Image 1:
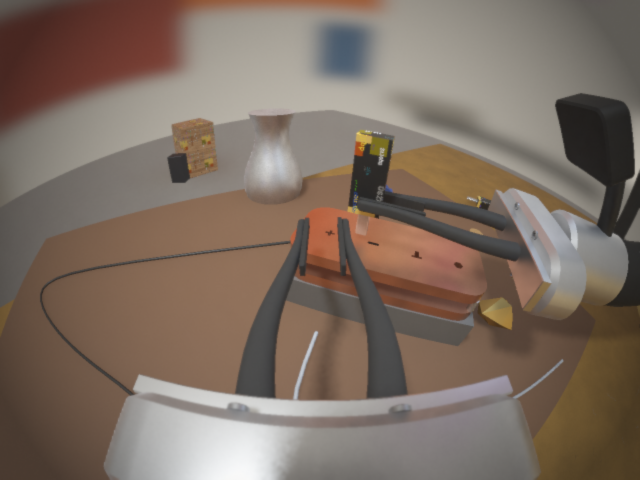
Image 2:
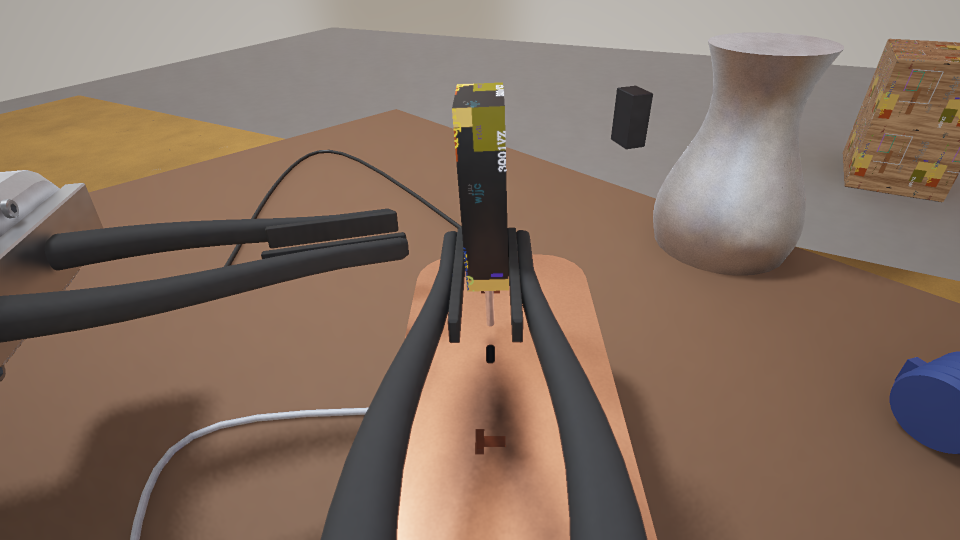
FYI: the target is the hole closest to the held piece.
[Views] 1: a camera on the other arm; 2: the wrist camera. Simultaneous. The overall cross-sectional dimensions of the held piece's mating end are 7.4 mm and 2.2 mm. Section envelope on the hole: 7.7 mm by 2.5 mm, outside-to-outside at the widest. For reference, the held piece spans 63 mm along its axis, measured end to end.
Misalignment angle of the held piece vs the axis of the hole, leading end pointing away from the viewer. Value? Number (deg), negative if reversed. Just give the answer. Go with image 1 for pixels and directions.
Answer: 1

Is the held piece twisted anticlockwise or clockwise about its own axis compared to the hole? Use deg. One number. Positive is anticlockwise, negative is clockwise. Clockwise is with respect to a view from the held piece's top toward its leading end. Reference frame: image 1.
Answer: 0
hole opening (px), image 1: (373, 243)
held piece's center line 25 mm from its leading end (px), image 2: (486, 244)
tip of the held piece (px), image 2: (490, 318)
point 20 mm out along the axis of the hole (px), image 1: (379, 217)

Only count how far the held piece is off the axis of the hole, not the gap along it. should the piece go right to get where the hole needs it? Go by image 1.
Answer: yes

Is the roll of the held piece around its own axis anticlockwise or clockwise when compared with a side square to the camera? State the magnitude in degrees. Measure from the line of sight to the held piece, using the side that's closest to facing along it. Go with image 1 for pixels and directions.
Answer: Can't tell exactly from this view: somewhere between 33° clockwise and 2° anticlockwise. A closer look or another angle would help.
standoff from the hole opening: 5 mm
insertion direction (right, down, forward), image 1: [-0.05, 0.80, 0.60]
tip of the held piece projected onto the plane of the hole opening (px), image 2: (490, 332)
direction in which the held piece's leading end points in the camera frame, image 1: [-0.05, 0.79, 0.62]
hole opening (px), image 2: (490, 353)
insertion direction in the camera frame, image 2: [0.03, 0.82, 0.57]
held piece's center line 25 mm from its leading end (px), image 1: (366, 198)
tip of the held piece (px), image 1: (360, 233)
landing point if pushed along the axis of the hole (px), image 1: (359, 240)

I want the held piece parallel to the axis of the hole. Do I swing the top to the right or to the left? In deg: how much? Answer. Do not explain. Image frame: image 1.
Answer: 0°

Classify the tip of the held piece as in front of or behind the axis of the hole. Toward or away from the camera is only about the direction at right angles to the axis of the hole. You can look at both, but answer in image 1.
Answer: behind

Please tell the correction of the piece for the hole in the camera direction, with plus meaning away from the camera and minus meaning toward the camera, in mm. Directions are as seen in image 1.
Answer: -1 mm
